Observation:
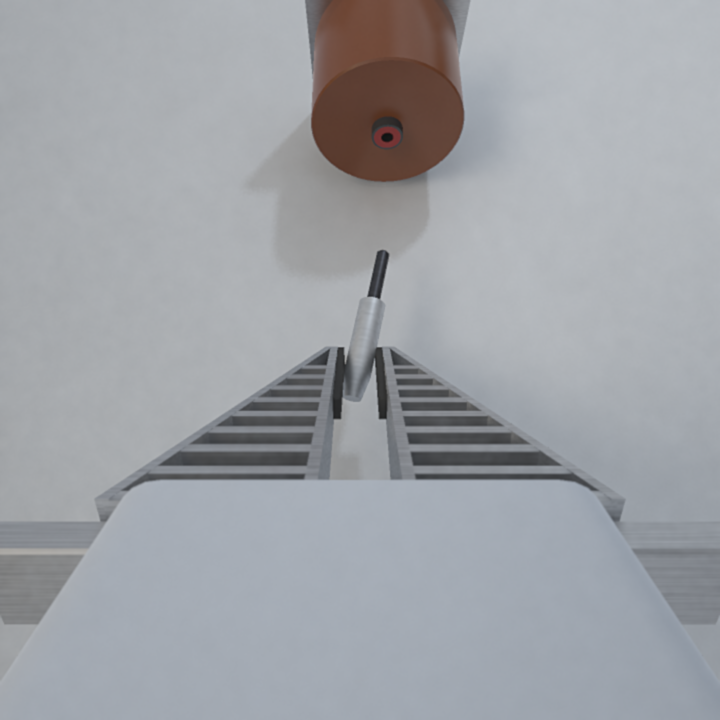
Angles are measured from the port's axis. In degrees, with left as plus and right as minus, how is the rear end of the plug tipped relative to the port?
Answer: +11°
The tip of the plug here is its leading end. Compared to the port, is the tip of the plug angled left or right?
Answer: Right.
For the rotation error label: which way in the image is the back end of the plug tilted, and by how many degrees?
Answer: Left, 11°
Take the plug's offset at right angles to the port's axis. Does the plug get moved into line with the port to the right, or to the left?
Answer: right
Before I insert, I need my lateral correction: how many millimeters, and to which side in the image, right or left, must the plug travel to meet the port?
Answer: 2.1 mm, right
